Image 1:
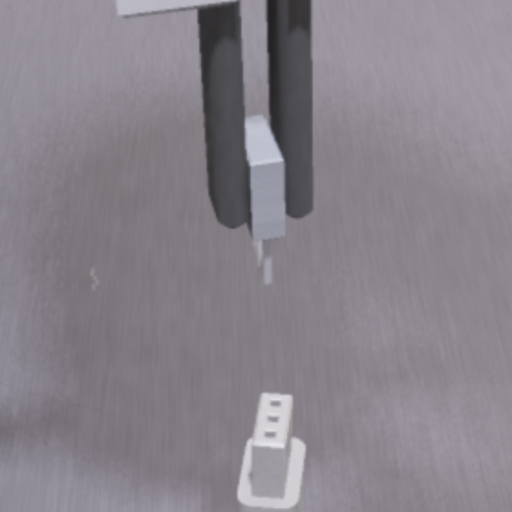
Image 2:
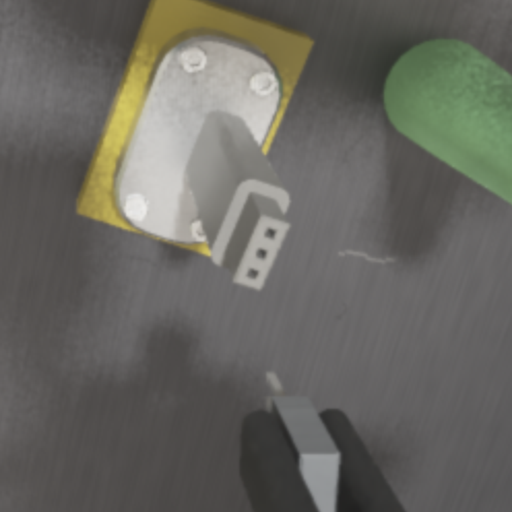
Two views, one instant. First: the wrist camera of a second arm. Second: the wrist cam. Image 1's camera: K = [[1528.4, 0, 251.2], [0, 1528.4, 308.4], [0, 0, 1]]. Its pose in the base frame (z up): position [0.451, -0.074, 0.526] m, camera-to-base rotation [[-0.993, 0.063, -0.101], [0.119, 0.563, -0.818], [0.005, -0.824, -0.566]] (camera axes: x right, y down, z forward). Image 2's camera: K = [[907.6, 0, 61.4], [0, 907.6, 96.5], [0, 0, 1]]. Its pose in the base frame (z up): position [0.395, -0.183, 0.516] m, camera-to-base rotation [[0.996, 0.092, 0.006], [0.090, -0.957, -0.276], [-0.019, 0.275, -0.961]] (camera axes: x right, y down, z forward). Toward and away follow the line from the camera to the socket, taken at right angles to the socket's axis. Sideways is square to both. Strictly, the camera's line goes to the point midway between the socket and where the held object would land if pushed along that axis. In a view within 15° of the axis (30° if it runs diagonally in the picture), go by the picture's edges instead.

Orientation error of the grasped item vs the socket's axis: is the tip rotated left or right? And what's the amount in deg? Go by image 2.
4° left
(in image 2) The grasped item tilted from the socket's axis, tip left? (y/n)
yes
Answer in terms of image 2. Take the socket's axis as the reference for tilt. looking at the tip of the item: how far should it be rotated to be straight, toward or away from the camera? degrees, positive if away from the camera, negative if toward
-3°
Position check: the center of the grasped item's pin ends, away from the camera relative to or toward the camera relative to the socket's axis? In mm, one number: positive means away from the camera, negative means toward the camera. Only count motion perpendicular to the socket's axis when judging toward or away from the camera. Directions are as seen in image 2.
12.2
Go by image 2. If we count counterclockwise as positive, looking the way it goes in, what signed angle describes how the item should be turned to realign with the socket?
-19°
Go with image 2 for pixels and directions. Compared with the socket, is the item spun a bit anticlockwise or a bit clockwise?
anticlockwise
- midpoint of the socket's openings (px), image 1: (272, 417)
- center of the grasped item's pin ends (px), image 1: (262, 266)
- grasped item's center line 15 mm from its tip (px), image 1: (258, 179)
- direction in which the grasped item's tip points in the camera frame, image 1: [0.03, 0.78, 0.63]
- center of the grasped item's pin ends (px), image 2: (268, 399)
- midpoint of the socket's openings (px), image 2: (261, 254)
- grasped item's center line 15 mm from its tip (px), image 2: (301, 466)
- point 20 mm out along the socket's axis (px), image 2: (291, 323)
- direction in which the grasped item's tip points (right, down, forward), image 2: [-0.03, -0.21, 0.98]
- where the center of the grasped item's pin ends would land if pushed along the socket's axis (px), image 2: (247, 336)
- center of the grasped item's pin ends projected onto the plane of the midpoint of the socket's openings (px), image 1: (261, 359)
